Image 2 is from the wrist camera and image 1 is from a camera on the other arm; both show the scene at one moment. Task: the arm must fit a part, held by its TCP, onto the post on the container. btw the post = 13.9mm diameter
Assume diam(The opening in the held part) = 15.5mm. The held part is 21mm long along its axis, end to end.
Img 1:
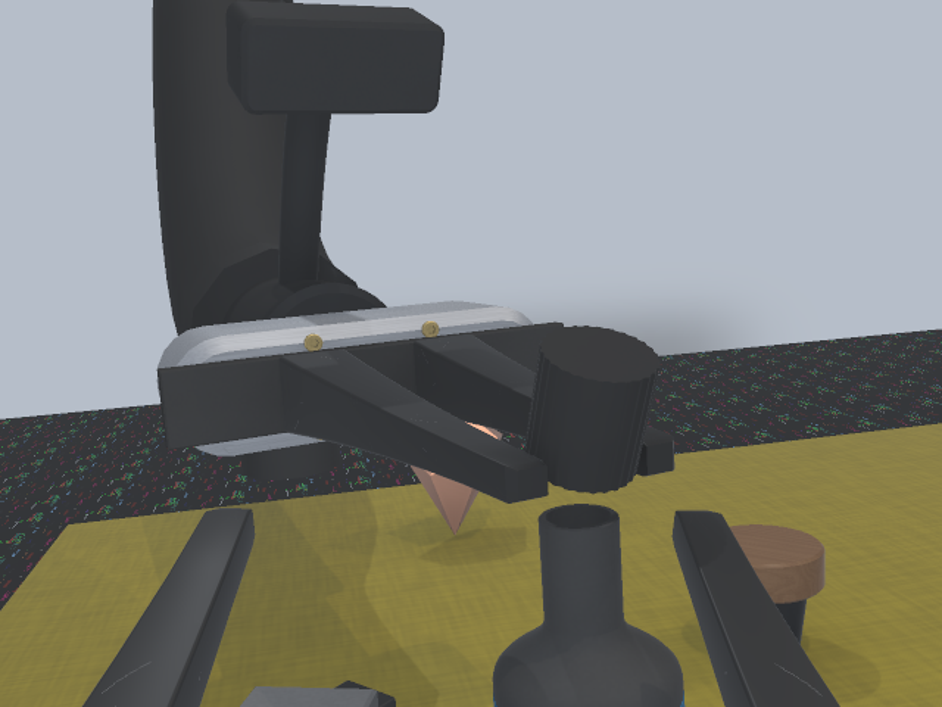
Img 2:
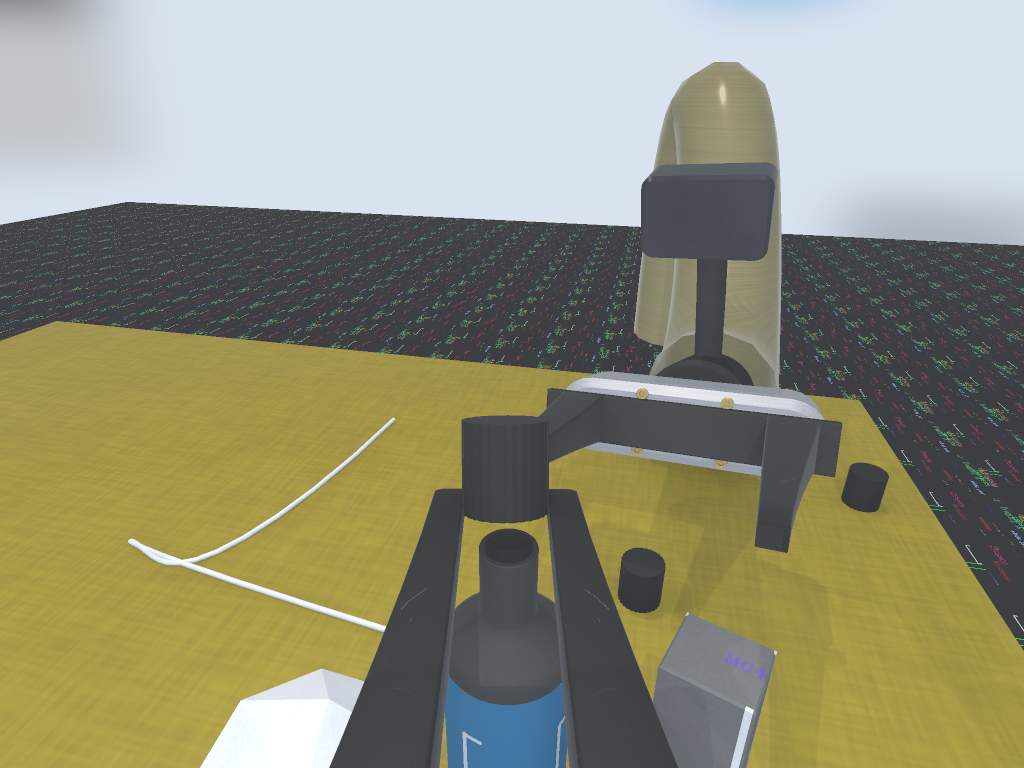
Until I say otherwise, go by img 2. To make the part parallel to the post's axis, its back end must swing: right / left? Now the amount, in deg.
right, 1°

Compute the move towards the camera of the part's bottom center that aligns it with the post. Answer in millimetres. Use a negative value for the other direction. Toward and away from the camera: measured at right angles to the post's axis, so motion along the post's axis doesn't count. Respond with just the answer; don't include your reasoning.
0

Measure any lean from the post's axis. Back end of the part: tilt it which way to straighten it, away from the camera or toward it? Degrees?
Toward the camera, 22°

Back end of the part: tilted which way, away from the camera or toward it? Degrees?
Away from the camera, 22°
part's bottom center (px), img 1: (580, 459)
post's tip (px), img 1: (578, 515)
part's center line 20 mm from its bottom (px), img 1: (599, 356)
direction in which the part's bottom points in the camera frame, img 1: [-0.10, 0.88, 0.46]
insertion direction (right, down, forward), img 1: [0.07, 0.99, 0.14]
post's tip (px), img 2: (508, 546)
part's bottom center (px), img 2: (505, 511)
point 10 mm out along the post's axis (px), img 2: (509, 511)
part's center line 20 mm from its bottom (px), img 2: (505, 422)
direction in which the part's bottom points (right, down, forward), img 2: [0.00, 1.00, 0.05]
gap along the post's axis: 10 mm
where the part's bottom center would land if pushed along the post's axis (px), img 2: (505, 546)
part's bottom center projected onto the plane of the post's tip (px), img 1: (582, 515)
